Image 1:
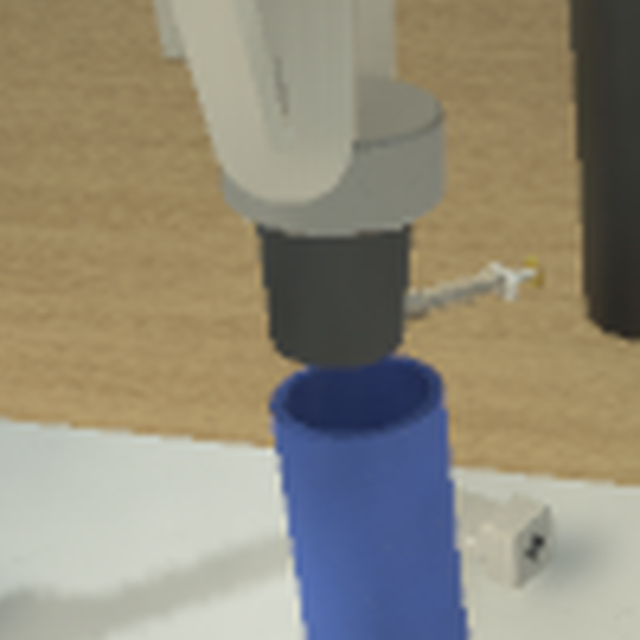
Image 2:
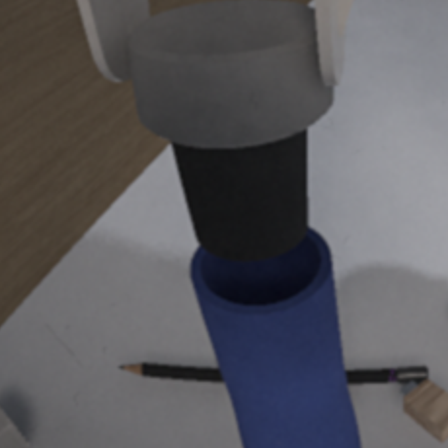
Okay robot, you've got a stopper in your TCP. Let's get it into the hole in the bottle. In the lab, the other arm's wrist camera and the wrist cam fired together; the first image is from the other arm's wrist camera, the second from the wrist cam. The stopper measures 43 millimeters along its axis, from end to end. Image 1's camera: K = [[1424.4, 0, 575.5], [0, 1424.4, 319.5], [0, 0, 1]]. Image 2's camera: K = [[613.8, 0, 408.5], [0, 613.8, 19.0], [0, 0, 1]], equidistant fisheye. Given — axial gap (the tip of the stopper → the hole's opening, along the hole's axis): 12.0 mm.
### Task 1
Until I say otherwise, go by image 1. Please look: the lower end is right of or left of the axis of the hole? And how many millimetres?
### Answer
2 mm left
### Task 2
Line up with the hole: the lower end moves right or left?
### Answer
Right
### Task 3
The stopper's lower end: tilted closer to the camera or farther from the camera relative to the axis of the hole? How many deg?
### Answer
1° farther
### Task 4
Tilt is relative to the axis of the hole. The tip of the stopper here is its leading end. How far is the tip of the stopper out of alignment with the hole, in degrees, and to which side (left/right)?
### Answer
5 degrees, left
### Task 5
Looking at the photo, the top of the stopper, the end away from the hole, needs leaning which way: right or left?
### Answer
left
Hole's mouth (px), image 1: (357, 394)
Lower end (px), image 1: (337, 336)
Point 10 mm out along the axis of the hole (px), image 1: (351, 345)
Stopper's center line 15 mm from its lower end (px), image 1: (336, 259)
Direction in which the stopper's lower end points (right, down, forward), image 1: [-0.06, 0.89, 0.46]
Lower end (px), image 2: (251, 226)
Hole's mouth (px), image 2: (260, 261)
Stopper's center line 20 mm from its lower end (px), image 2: (239, 139)
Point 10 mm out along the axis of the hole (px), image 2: (253, 227)
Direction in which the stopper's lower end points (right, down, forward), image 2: [0.00, 0.96, 0.27]
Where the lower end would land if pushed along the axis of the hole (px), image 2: (259, 268)
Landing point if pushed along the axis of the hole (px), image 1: (345, 395)
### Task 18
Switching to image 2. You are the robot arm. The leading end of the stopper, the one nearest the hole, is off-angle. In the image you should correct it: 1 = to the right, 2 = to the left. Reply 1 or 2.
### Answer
1
